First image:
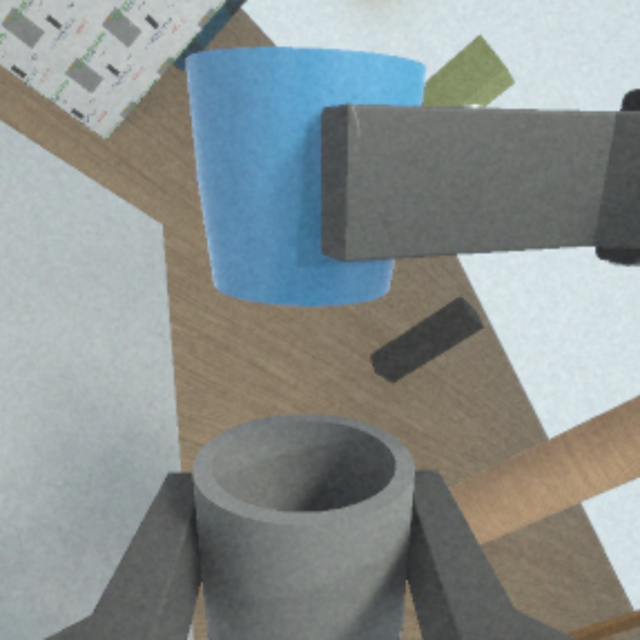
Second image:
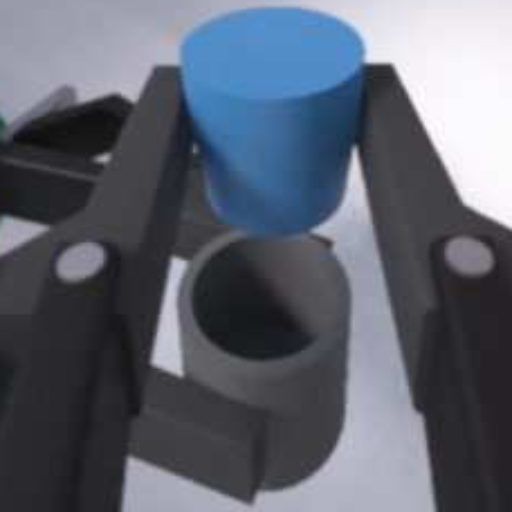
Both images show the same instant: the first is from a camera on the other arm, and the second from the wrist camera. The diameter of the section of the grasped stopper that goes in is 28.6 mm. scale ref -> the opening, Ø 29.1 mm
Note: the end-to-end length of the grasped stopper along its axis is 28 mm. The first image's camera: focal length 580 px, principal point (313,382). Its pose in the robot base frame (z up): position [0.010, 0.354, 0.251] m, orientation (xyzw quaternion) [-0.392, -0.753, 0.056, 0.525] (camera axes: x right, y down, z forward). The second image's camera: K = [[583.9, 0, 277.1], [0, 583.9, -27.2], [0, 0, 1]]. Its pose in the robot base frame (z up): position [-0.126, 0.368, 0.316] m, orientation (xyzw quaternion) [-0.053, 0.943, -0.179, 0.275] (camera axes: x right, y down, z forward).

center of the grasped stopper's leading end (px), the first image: (301,284)
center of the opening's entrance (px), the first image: (303,459)
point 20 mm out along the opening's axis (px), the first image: (303,340)
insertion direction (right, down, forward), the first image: [0.00, 0.93, 0.37]
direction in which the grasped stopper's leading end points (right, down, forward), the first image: [-0.03, 0.93, 0.38]
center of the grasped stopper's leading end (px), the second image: (276,182)
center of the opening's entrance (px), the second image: (264,290)
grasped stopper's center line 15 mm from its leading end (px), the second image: (274,113)
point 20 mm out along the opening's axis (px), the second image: (262,211)
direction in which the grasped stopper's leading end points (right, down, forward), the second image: [0.02, 0.93, 0.38]
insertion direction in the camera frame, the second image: [0.01, 0.93, 0.36]
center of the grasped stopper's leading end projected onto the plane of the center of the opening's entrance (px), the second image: (277,294)
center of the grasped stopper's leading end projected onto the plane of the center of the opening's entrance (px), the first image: (302,451)

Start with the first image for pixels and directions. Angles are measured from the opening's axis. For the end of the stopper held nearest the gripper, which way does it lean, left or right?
right

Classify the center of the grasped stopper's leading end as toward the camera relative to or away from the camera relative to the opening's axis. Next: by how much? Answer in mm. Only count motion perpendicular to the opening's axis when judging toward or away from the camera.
3 mm away

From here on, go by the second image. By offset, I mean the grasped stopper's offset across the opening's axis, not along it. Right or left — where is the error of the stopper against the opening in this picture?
Right

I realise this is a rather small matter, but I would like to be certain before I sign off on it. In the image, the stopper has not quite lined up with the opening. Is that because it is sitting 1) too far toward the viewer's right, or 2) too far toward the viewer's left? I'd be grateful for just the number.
1
